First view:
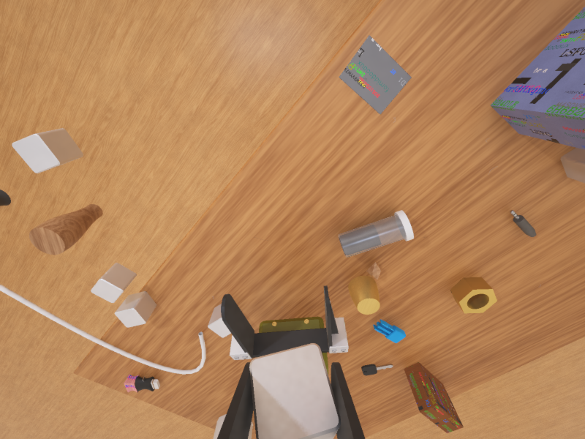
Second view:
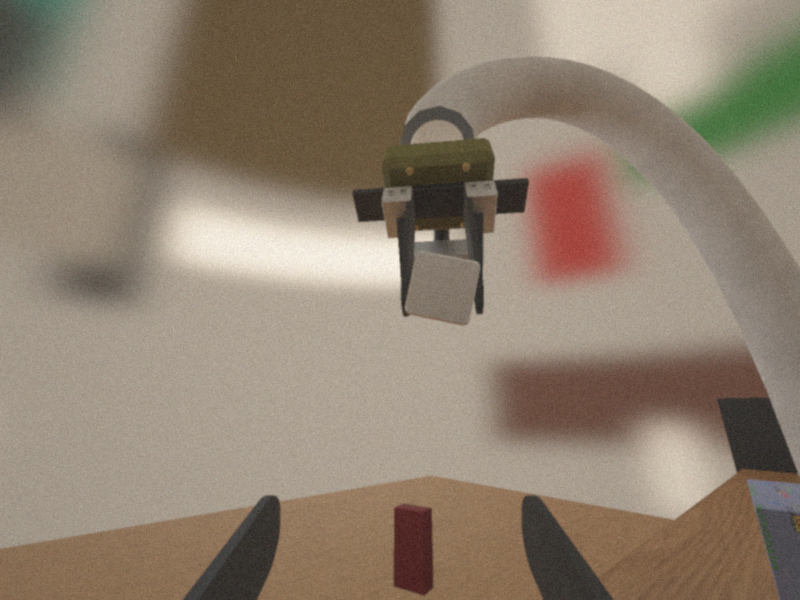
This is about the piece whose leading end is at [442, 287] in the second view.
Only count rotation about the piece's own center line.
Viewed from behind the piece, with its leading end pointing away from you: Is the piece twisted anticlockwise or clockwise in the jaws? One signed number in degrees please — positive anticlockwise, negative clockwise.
13.5
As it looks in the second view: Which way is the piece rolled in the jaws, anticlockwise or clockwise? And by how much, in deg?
clockwise, 13.5°
